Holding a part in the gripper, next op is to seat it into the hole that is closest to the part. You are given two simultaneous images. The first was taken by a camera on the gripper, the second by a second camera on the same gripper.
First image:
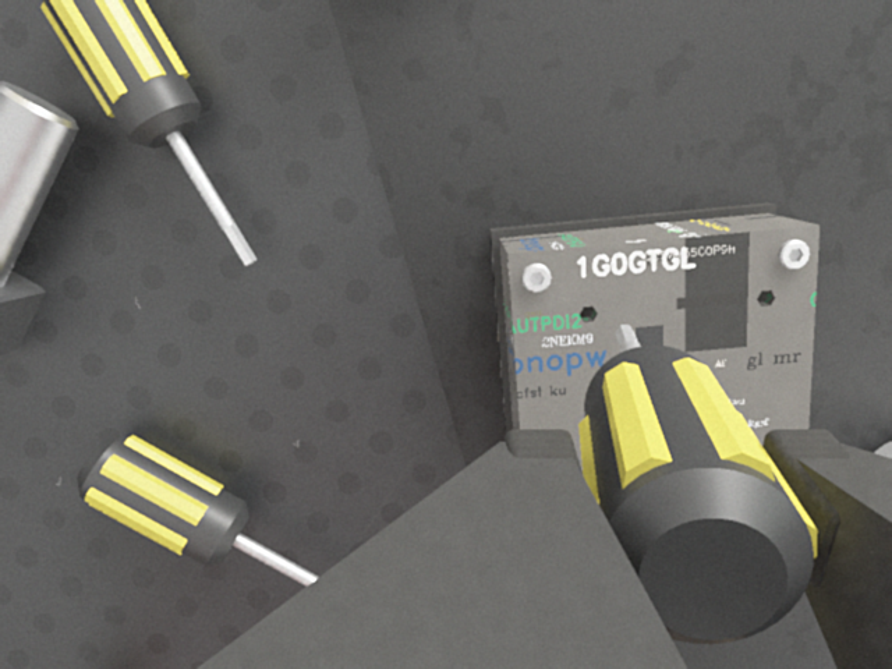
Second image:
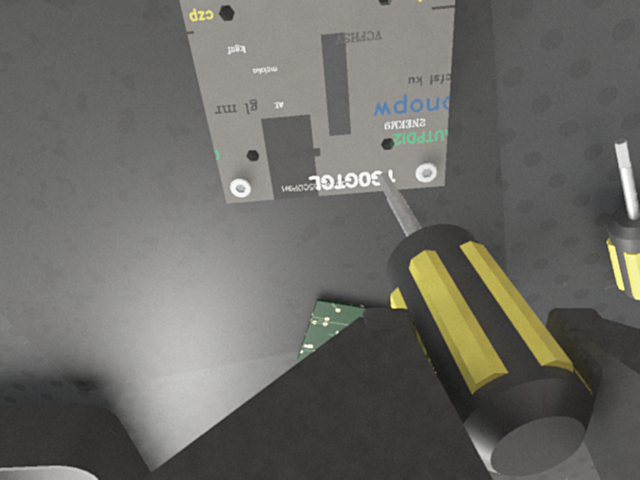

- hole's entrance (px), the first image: (588, 314)
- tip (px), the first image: (624, 332)
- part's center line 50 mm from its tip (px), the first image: (666, 450)
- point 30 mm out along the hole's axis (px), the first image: (623, 356)
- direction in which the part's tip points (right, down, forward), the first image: [0.15, -0.28, 0.95]
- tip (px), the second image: (383, 177)
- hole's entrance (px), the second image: (387, 144)
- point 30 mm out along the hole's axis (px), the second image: (402, 198)
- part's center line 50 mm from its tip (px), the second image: (460, 313)
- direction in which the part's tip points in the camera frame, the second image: [-0.15, -0.55, 0.82]
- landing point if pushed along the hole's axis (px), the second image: (376, 147)
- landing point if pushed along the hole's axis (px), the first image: (603, 309)
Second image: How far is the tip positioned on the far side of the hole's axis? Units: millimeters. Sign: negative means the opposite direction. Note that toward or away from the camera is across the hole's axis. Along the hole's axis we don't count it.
0
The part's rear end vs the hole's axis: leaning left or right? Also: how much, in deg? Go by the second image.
right, 8°
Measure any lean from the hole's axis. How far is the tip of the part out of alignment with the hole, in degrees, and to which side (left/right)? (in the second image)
8 degrees, left
